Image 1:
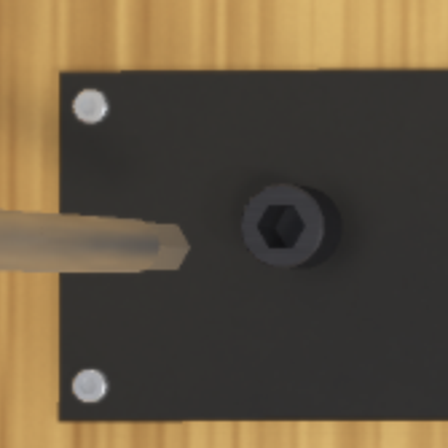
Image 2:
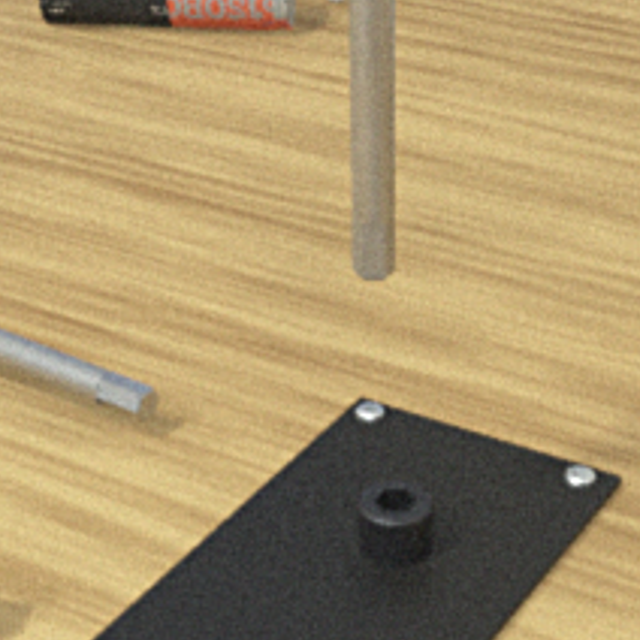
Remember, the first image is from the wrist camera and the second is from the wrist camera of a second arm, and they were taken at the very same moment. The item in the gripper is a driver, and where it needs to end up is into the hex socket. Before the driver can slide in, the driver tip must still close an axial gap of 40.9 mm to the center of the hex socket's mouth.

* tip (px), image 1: (166,247)
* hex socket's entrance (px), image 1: (280,226)
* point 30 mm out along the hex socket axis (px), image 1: (200,220)
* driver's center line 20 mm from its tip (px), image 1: (96,244)
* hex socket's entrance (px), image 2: (395,500)
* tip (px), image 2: (374,273)
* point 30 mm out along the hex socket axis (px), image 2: (395,341)
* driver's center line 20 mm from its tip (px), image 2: (372,153)
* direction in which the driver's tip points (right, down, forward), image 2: [0.02, 0.87, 0.49]
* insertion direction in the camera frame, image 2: [0.02, 0.87, 0.49]
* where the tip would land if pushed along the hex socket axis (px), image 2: (376,493)
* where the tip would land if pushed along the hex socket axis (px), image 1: (279,252)

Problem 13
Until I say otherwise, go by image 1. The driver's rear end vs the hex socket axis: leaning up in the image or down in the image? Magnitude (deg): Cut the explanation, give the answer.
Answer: 0°

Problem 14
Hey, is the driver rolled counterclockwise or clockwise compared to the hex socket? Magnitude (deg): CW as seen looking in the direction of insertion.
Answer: 0°

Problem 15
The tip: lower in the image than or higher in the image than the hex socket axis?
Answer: lower

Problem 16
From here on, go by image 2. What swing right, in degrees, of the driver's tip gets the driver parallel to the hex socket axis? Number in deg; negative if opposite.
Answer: 0

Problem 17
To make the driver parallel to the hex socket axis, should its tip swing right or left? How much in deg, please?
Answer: 0°
